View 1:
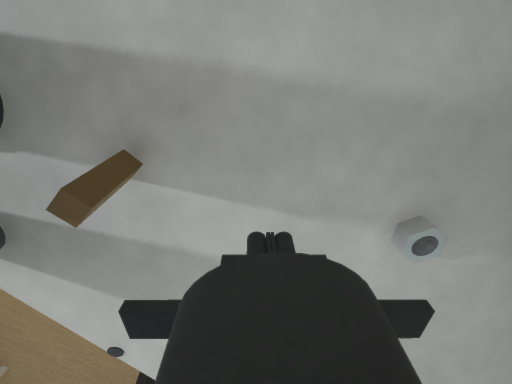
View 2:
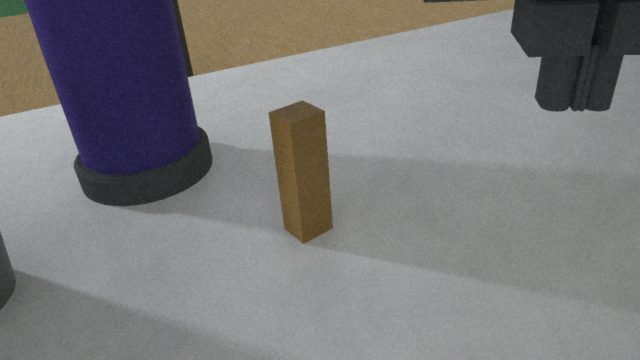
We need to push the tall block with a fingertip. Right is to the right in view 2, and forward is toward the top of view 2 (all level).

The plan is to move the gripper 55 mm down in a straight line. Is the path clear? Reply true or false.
true
